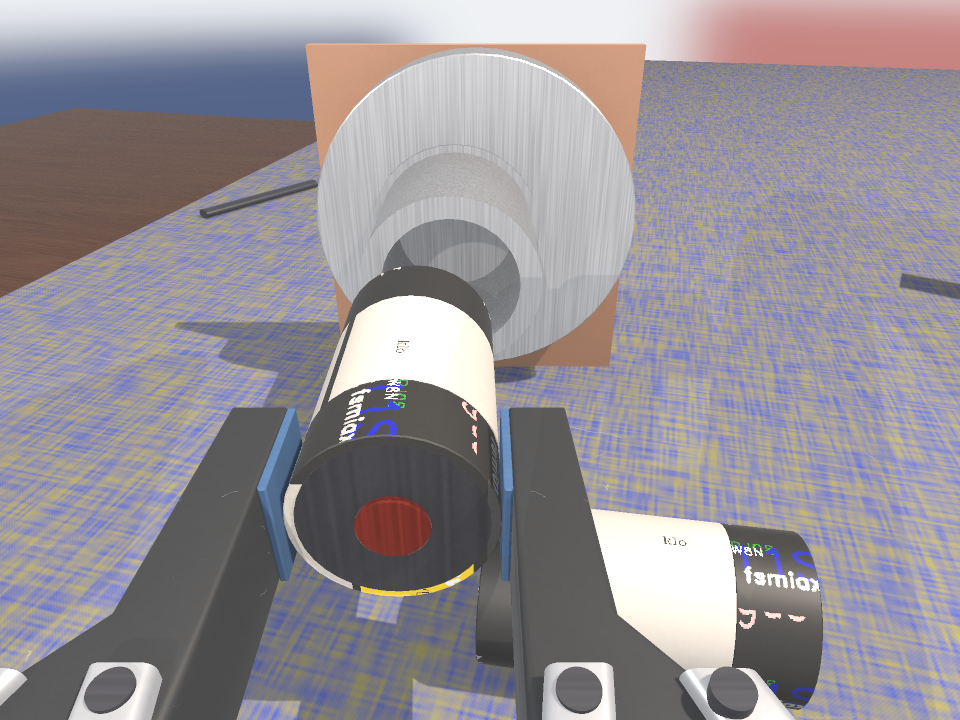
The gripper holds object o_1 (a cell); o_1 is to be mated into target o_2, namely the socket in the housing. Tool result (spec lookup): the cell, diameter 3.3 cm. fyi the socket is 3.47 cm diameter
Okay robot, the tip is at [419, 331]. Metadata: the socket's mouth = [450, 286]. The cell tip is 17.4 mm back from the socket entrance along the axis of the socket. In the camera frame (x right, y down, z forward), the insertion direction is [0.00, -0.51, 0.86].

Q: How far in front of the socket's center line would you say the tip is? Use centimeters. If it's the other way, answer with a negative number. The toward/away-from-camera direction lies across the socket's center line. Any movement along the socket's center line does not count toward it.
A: -0.44
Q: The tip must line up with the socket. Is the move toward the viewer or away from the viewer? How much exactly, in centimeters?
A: Toward, 0.44 cm
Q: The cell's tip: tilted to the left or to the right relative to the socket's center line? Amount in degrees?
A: Left, 0.6°
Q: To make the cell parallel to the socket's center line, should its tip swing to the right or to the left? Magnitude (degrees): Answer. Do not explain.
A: Right, 0.6°
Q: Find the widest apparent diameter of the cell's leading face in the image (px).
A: 144 px
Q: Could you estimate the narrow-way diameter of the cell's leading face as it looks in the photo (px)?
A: 126 px
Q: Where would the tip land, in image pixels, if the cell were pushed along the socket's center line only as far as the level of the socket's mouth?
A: [425, 298]
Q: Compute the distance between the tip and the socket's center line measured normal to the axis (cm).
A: 0.73 cm
